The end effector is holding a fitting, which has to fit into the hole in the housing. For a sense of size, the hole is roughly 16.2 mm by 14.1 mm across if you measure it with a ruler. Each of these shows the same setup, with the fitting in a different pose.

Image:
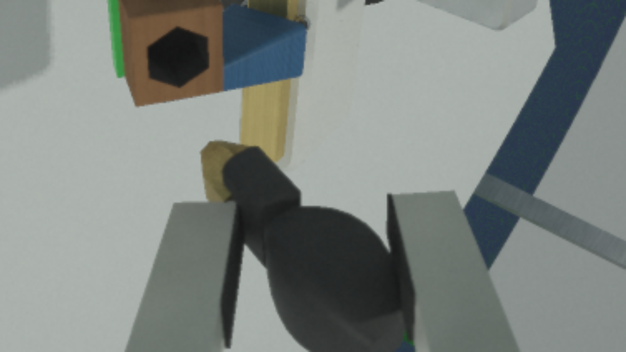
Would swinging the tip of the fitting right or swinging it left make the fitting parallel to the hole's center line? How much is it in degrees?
right, 11.9 degrees
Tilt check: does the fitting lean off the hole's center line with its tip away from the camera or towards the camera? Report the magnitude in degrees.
towards, 11.3 degrees
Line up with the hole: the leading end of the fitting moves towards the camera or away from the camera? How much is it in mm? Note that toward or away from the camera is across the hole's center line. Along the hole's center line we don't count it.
towards, 14.2 mm
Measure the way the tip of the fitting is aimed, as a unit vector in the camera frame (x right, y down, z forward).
[-0.57, -0.50, 0.65]

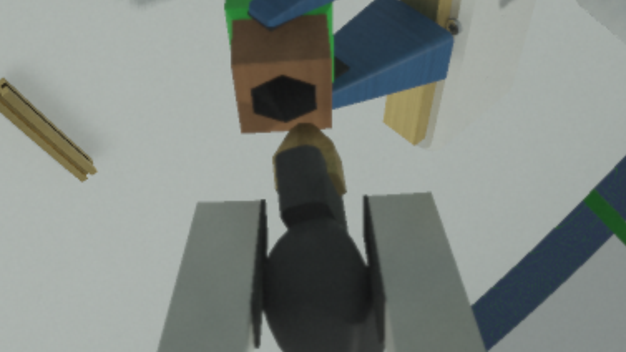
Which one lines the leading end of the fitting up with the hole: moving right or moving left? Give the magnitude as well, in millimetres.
left, 3.8 mm
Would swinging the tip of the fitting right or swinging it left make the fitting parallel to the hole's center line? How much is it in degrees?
right, 3.2 degrees
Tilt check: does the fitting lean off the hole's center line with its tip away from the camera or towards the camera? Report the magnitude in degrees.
away, 0.1 degrees
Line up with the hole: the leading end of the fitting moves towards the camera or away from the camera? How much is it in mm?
towards, 4.4 mm
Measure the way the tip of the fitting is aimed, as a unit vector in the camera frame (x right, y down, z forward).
[-0.07, -0.68, 0.73]
